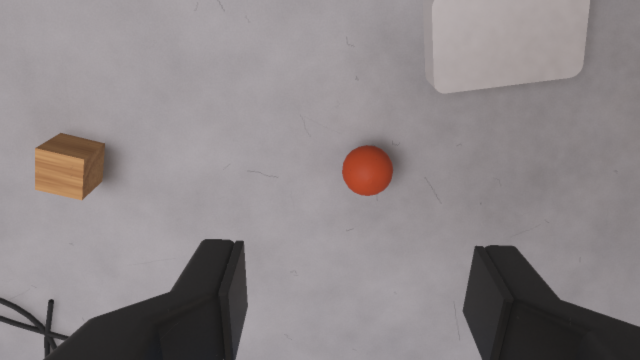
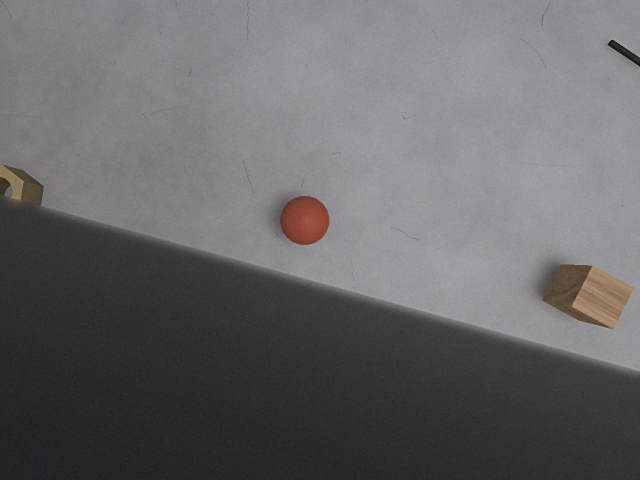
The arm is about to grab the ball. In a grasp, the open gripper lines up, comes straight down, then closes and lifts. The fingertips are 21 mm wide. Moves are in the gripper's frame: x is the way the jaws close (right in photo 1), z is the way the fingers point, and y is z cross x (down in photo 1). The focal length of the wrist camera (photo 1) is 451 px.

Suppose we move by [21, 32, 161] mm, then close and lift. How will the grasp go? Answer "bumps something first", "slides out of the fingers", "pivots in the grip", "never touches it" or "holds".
holds

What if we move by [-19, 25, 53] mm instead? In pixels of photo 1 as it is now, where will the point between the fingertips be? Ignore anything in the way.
[295, 245]

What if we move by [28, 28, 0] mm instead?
[450, 358]

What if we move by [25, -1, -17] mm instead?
[472, 319]

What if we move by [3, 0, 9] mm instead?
[366, 257]
